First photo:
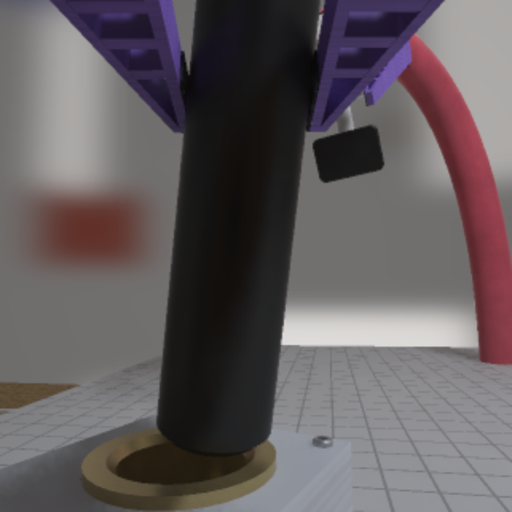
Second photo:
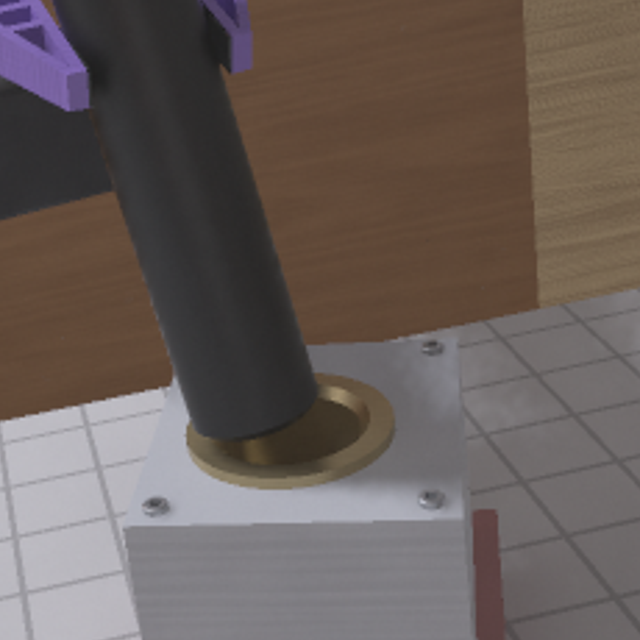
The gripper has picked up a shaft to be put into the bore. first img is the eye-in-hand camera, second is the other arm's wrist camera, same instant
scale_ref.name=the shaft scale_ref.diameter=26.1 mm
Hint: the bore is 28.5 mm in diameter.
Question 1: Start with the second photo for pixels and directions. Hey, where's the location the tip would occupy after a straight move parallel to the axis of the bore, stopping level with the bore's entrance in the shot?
[260, 434]

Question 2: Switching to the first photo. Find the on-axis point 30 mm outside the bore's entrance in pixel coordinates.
[183, 318]

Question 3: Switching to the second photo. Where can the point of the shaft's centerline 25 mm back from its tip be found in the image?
[221, 300]

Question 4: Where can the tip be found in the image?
[258, 415]

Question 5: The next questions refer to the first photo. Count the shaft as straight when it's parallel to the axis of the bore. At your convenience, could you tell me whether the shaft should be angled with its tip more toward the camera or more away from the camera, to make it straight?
Toward

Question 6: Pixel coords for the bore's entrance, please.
[182, 452]

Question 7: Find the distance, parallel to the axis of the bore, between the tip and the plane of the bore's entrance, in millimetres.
4.4 mm

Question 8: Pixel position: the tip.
[213, 430]

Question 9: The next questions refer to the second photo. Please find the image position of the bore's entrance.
[289, 422]

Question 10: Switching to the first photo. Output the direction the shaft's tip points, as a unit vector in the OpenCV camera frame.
[-0.11, 0.99, 0.07]

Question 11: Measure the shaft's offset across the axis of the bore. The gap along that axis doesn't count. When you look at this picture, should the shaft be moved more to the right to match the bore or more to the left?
left

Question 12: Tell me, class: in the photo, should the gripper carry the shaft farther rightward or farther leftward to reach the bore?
It should carry it farther leftward.

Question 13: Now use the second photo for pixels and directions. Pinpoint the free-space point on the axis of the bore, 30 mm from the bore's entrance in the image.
[272, 287]

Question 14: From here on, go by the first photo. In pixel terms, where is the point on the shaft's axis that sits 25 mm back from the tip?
[224, 323]

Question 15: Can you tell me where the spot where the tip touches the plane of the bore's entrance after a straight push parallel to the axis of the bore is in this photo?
[213, 450]

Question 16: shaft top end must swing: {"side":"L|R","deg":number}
{"side":"L","deg":5}

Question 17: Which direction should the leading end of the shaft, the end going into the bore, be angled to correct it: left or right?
right

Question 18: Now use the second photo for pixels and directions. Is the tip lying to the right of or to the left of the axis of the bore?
Left
